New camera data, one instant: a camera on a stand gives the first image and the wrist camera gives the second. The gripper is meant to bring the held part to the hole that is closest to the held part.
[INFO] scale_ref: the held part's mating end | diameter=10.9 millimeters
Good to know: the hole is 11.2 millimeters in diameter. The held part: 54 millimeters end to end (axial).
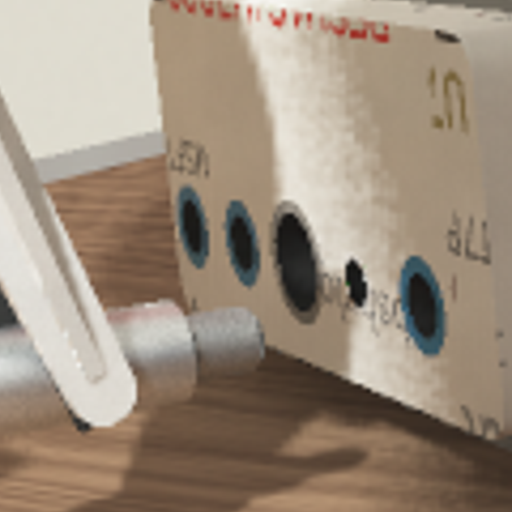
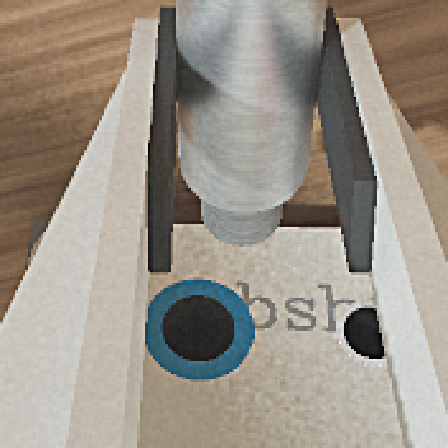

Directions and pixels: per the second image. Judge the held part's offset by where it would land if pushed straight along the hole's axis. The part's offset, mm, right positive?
4.2 mm

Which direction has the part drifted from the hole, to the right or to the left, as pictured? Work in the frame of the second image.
It has drifted to the right.

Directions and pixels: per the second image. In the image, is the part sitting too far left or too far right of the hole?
Right

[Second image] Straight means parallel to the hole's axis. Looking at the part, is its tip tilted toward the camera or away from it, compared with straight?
away

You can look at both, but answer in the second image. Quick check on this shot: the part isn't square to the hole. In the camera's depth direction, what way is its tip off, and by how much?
Away from the camera, 2.5°

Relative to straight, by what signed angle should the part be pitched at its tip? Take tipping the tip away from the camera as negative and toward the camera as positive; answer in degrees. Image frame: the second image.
+2.5°

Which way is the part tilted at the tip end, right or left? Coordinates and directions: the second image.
Right

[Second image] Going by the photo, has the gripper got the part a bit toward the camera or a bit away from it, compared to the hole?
A bit away from the camera, 1.1 mm.

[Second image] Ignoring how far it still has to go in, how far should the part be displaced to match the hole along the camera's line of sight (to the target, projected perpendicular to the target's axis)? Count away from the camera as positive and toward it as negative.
-1.1 mm
